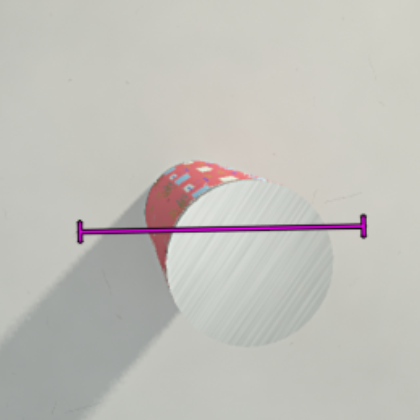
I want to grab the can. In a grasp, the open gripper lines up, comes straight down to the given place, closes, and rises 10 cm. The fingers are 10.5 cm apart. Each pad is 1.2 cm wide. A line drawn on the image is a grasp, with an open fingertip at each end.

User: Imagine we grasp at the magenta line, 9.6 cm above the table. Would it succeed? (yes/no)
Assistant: yes
